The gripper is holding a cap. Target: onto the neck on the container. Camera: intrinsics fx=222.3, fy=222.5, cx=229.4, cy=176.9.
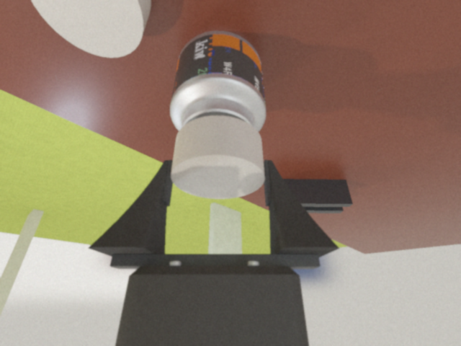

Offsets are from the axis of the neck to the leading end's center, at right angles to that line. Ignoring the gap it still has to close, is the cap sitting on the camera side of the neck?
Yes
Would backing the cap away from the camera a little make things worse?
No
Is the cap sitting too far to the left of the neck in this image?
No
